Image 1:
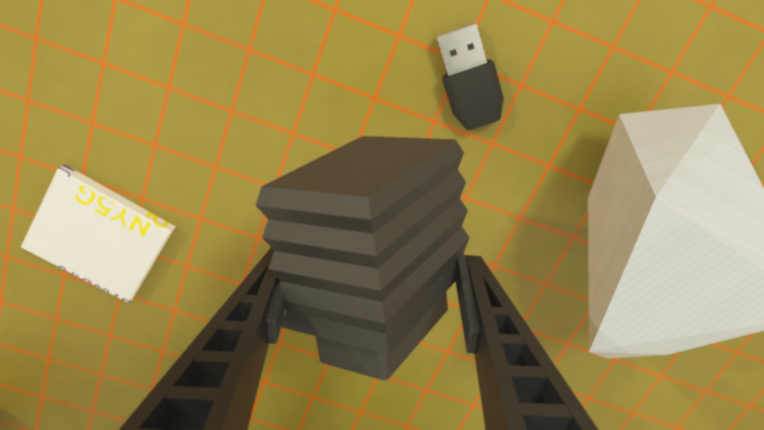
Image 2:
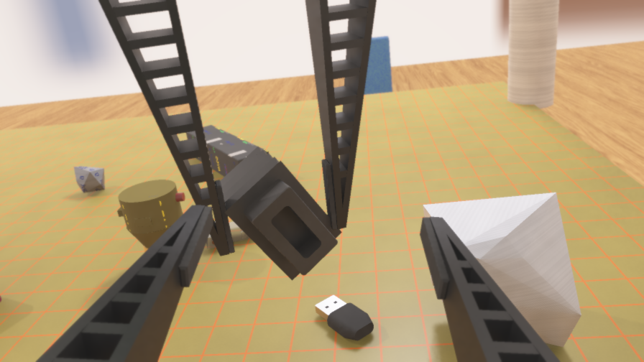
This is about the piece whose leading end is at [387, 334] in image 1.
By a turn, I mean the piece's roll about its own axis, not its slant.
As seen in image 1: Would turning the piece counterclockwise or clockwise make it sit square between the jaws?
counterclockwise
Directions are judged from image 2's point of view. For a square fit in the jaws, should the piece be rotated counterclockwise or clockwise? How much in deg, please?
clockwise, 30°
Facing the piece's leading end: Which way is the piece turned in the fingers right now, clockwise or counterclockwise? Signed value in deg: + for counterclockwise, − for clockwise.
30
